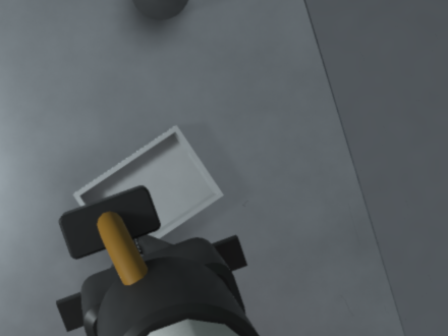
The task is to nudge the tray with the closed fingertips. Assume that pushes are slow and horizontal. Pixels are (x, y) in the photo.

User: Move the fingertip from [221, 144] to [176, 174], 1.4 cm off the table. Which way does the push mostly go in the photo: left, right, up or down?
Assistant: left

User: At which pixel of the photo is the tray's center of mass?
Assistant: [147, 193]

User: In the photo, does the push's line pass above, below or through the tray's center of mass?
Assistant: Through it

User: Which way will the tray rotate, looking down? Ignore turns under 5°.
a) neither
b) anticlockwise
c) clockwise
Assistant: a
